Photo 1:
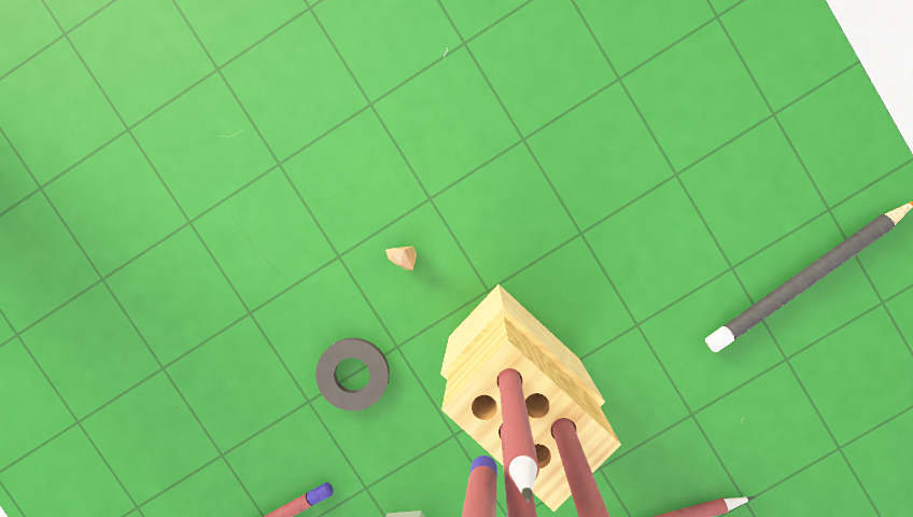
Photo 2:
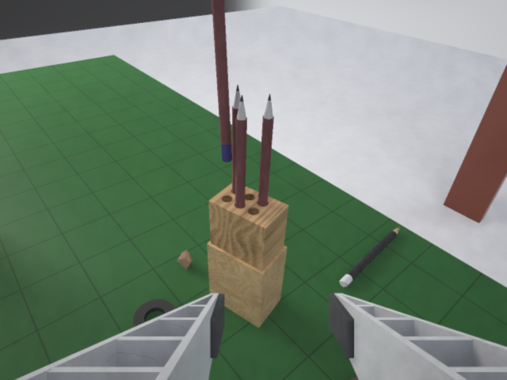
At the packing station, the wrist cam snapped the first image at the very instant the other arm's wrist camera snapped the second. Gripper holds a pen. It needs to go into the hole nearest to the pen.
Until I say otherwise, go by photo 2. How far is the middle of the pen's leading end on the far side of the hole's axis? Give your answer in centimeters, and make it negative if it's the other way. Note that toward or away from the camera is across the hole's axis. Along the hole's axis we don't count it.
-0.51
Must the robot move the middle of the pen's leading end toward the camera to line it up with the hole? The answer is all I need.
No
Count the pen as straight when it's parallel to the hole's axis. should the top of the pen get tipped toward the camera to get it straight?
yes
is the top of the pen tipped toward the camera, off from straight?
no
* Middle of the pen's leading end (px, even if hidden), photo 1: (484, 467)
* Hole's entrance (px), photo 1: (484, 407)
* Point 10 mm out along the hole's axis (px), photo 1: (484, 417)
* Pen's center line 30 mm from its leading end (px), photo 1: (481, 498)
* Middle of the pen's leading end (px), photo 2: (227, 160)
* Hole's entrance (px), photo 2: (227, 198)
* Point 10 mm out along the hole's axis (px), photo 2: (227, 188)
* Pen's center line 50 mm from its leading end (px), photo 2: (223, 90)
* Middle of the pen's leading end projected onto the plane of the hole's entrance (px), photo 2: (227, 202)
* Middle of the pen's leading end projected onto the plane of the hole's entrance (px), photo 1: (483, 421)
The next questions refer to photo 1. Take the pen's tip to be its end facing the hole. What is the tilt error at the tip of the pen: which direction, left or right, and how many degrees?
Right, 1.6°
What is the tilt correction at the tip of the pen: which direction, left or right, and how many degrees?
Left, 1.6°
